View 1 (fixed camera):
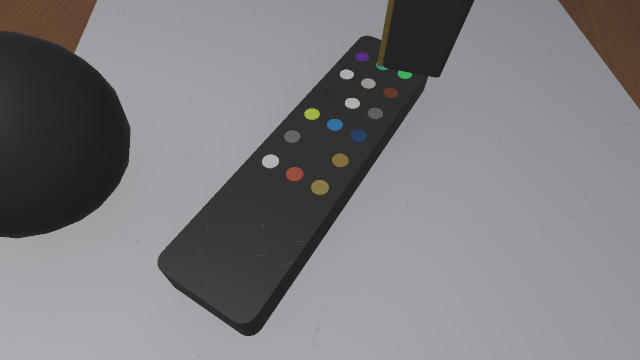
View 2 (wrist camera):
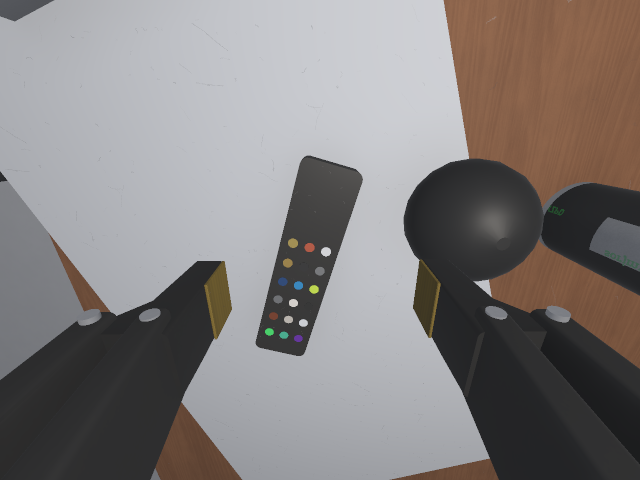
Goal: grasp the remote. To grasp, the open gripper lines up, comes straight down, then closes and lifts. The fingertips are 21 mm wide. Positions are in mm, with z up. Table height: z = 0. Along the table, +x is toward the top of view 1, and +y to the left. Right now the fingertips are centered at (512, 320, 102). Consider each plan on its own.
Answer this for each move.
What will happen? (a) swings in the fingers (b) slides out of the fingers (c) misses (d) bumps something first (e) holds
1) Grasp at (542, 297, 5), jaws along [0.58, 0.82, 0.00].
e
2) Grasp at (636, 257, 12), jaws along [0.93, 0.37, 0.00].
d
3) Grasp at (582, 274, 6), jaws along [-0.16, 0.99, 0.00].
d
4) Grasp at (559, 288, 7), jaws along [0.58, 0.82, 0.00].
e
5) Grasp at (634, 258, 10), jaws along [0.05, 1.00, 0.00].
c
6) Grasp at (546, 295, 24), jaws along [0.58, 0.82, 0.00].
c
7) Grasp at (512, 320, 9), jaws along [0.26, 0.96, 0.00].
d
